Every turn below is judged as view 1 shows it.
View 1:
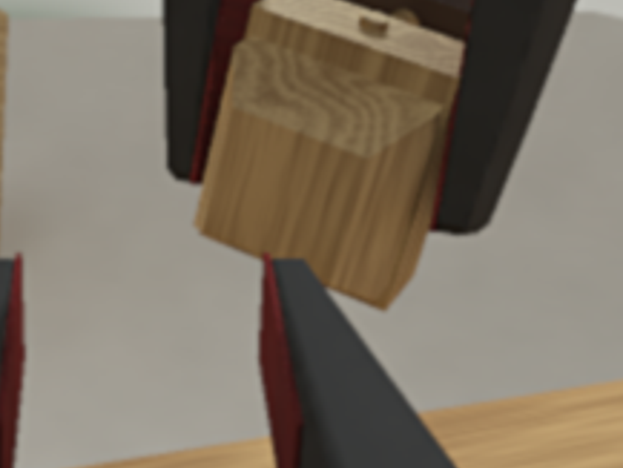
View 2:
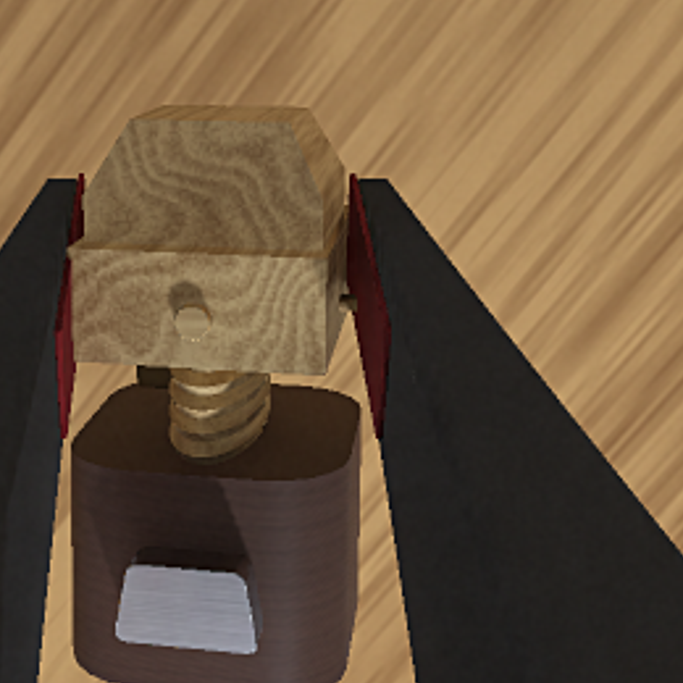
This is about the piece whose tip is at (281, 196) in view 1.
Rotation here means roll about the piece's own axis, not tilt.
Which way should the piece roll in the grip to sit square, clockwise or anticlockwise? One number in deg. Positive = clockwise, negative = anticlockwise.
-11

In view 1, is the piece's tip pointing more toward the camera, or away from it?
toward
